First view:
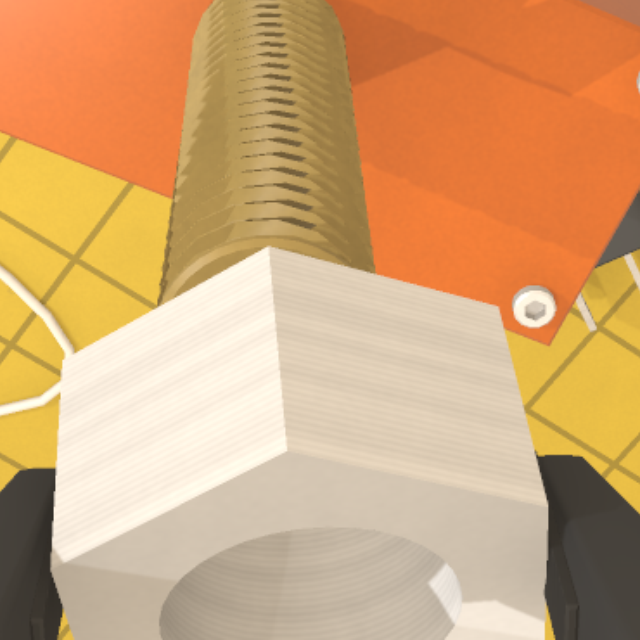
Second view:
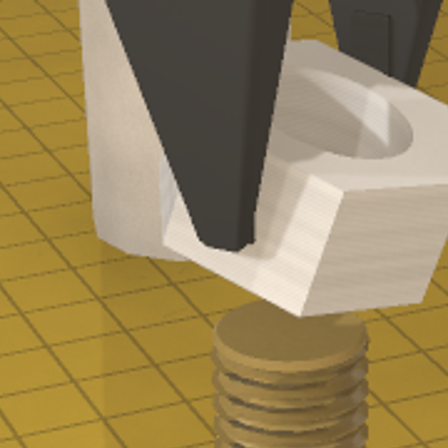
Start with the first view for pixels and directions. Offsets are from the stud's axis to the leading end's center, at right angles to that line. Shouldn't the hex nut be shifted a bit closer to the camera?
No

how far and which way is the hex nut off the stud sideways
1.8 mm right

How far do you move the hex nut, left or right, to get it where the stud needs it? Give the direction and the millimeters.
1.8 mm left

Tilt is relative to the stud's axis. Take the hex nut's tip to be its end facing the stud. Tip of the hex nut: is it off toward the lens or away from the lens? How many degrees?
Toward the lens, 18°

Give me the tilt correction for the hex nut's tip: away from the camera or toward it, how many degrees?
Away from the camera, 18°

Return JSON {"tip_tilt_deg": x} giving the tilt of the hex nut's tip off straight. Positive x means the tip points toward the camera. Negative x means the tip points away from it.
{"tip_tilt_deg": 18}

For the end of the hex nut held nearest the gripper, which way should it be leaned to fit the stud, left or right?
left

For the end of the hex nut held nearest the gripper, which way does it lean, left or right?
right
